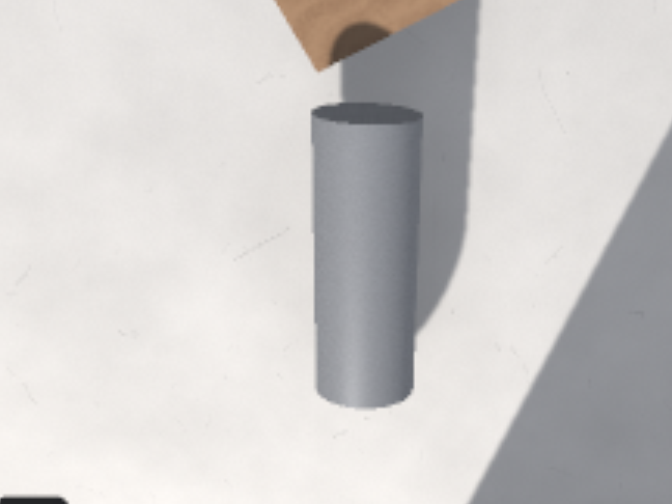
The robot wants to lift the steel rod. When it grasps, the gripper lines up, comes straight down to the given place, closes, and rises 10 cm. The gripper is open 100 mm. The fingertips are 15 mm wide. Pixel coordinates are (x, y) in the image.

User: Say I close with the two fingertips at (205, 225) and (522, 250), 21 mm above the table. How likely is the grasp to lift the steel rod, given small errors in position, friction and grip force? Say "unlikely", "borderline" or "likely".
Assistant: borderline
